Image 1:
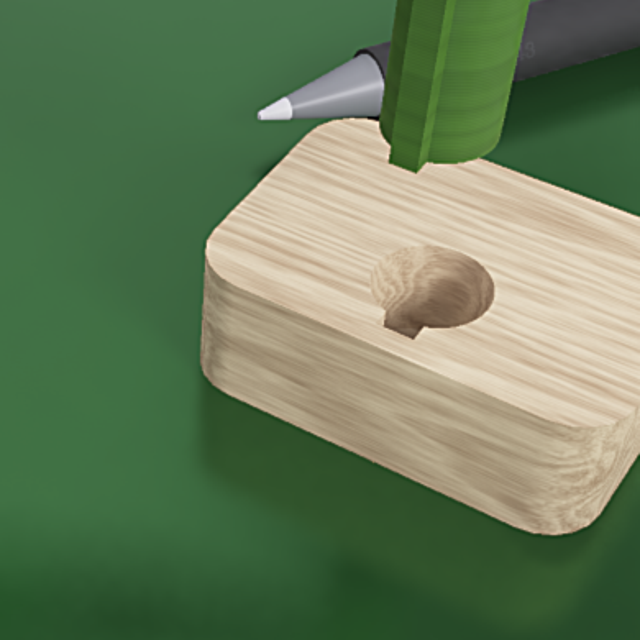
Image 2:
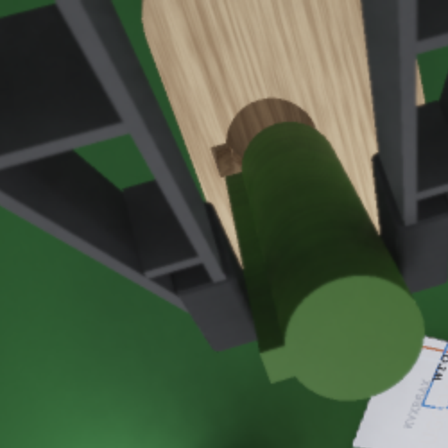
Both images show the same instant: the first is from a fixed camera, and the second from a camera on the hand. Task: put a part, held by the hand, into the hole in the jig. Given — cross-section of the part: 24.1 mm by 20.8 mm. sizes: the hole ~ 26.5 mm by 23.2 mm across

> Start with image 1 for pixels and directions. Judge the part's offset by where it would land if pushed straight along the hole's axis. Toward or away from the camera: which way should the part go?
Toward the camera
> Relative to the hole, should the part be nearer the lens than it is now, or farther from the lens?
Nearer
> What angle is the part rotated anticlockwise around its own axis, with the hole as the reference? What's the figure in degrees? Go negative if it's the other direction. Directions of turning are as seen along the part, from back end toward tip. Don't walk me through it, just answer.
0.0
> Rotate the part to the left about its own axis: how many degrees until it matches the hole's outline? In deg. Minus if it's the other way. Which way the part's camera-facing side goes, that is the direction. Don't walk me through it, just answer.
0.0
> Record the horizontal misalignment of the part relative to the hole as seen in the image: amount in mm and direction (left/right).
4.0 mm left
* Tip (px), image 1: [439, 127]
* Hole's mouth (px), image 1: [432, 286]
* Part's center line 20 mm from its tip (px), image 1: [457, 25]
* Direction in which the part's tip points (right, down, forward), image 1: [0.03, 0.64, 0.77]
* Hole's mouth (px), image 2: [273, 146]
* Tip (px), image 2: [290, 171]
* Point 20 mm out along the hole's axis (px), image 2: [283, 173]
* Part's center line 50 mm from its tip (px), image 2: [328, 269]
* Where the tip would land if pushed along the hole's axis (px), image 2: [273, 126]
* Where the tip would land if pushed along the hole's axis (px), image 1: [412, 272]
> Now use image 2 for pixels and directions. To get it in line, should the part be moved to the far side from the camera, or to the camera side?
To the far side from the camera, 4.6 mm.
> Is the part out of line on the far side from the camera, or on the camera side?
On the camera side, 4.6 mm.
